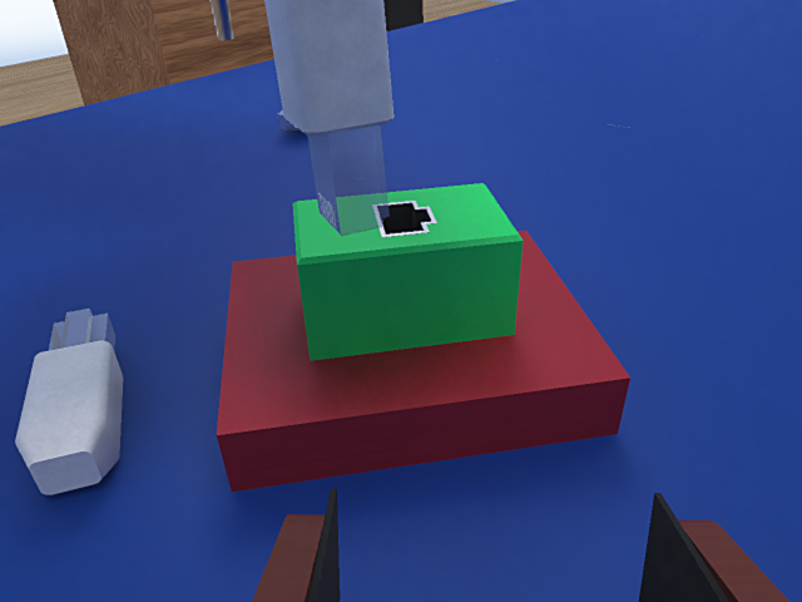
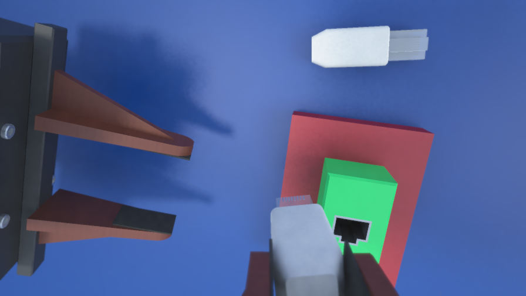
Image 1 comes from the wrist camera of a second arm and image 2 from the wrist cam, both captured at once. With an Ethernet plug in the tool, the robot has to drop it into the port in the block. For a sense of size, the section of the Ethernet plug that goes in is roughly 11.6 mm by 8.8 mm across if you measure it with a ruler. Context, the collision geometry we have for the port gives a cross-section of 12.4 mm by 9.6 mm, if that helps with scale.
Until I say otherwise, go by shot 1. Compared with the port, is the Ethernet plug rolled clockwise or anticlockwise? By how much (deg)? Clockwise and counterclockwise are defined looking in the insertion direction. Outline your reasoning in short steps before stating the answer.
Across its tip, its midline runs from (322, 226) to (377, 214)
Matched to the port, that would run from (321, 224) to (378, 216)
So it's rolled about 13° anticlockwise
So: 13° anticlockwise
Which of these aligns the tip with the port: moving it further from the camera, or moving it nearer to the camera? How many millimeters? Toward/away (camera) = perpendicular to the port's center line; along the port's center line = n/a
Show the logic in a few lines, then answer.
Shot 1: tip at (350, 220), port at (399, 218)
Shot 2: tip at (293, 205), port at (351, 228)
Let g be the gap along the axis, d the offset away from shot 1's camera, and s the offset to the right in shot 1
s ≈ -8.4 mm
In shot 1 it looks -0.1 mm out along the axis: 0.89 g + 0.45 d + 0.02 s = -0.1
In shot 2 it looks -16.6 mm across the axis (right is positive): 0.86 d - 0.51 s = -16.6
Solving: g = 12.4 mm, d = -24.3 mm
So: 24.3 mm further
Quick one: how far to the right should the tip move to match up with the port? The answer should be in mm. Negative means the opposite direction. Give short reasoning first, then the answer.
Tip at (350, 220), port at (399, 218)
Gap along the axis ≈ 12.3 mm
Pushed straight in, it lands at (355, 287)
Its miss has a component of 47.0 px to the left
Scale that way ≈ 5.57 px/mm
Offset = 47.0 / 5.57 = 8.4 mm
So: 8.4
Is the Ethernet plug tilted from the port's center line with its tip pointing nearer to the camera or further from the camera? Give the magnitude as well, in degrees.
7° nearer
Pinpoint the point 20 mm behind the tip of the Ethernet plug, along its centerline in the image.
(332, 84)
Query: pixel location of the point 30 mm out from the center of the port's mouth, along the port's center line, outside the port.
(394, 58)
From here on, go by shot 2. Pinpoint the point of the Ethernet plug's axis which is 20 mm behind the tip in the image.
(299, 232)
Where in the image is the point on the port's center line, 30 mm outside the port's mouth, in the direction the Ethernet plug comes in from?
(364, 278)
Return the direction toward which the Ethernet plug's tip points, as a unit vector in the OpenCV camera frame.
[0.01, -0.21, 0.98]
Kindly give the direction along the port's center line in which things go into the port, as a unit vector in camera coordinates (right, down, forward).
[0.14, -0.23, 0.96]
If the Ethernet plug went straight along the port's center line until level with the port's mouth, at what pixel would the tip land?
(295, 192)
